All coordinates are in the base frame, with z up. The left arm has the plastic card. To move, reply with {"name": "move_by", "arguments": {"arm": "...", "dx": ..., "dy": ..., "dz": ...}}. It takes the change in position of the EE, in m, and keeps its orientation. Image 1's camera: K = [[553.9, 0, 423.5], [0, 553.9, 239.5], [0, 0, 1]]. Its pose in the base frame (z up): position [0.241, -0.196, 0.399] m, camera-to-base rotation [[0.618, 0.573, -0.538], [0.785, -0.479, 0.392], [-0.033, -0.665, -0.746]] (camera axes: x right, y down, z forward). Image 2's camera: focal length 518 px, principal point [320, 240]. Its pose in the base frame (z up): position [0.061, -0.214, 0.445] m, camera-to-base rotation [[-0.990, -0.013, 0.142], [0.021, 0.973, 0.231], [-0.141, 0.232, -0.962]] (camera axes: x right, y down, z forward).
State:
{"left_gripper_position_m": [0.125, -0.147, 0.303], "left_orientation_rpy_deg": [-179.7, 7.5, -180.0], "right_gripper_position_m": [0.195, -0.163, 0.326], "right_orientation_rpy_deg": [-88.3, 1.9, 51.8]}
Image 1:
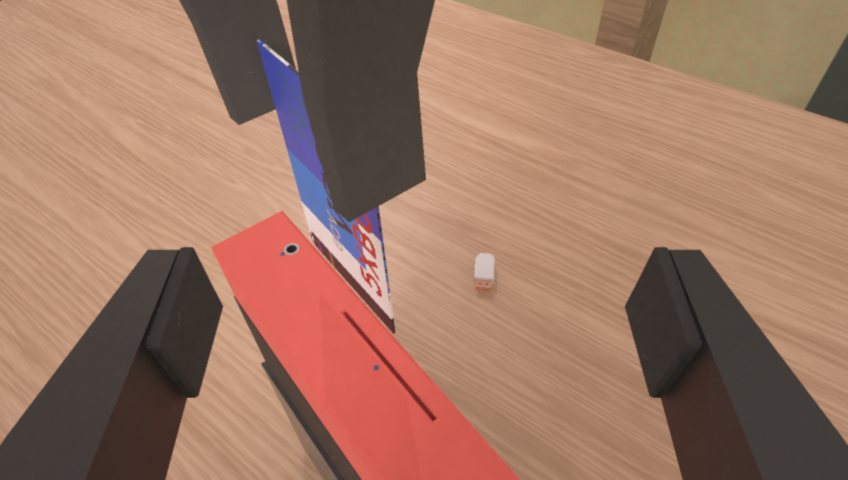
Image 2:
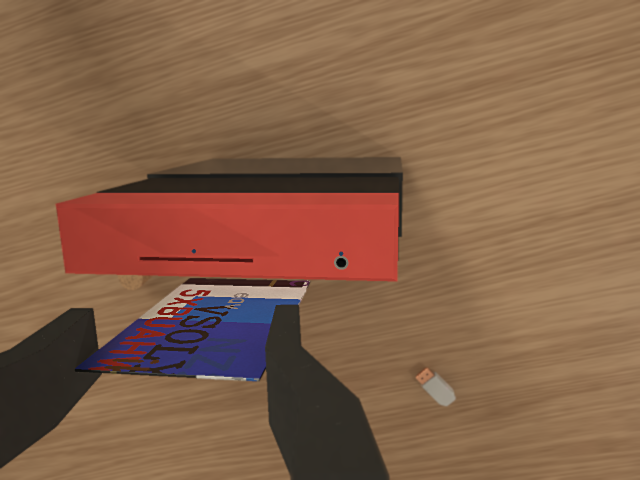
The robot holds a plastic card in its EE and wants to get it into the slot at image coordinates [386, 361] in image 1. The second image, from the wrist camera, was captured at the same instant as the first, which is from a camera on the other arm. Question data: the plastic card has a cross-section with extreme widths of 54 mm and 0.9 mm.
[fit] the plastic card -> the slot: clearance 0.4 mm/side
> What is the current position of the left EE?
[0.125, -0.147, 0.303]

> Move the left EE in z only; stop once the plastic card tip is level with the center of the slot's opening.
{"name": "move_by", "arguments": {"arm": "left", "dx": 0.000, "dy": 0.000, "dz": -0.010}}

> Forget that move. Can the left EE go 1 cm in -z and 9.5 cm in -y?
{"name": "move_by", "arguments": {"arm": "left", "dx": 0.000, "dy": -0.095, "dz": -0.010}}
